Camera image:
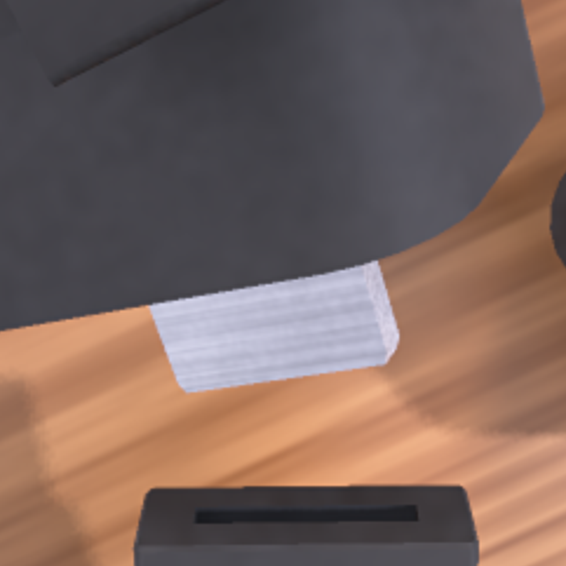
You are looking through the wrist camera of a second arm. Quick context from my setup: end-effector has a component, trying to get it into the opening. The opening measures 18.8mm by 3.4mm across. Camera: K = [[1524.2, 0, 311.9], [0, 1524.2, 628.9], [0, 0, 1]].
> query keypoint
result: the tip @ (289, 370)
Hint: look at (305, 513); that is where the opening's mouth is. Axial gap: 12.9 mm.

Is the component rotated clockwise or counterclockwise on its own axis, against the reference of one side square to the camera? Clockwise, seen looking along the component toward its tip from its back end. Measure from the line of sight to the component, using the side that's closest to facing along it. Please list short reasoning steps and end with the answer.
Across its tip, its midline runs from (194, 384) to (390, 356)
Square to the camera, that would run from (185, 406) to (394, 334)
So it's rolled about 28° clockwise
Answer: clockwise

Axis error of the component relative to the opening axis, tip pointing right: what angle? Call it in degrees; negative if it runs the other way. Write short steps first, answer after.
Tip at (289, 370)
20 mm back along its center line: (206, 123)
If it were straight, that would be at (285, 108)
The difference has a component of 79.1 px left
At about 13.71 px/mm, that's 79.1 / 13.71 = 5.8 mm
Its back end leans asin(5.8 / 20) = 17° that way, so its tip points right
Answer: 17

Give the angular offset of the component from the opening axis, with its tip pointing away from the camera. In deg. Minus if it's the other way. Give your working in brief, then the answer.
If it were straight, the component would be seen about 71° from end-on
It's seen about 70° from end-on
Its back end leans 71 - 70 = 1° closer to the camera, so its tip points farther from the camera
Answer: 1

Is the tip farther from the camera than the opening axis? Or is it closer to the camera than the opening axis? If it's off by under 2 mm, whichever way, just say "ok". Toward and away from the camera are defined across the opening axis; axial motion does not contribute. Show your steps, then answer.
Tip at (289, 370), opening at (305, 513)
Gap along the axis ≈ 12.9 mm
Pushed straight in, it lands at (292, 519)
Its miss has a component of 5.6 px closer to the camera
Scale that way ≈ 4.92 px/mm
Offset = 5.6 / 4.92 = 1.1 mm
Answer: ok

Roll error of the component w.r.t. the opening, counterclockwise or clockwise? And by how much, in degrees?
clockwise, 22°

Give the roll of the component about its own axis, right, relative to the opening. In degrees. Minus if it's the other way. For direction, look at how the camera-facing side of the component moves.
-22
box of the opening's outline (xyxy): [193, 504, 419, 523]
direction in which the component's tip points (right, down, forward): [0.30, 0.82, 0.49]
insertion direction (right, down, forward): [0.01, 0.88, 0.48]
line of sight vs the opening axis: 66°
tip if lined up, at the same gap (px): (304, 366)
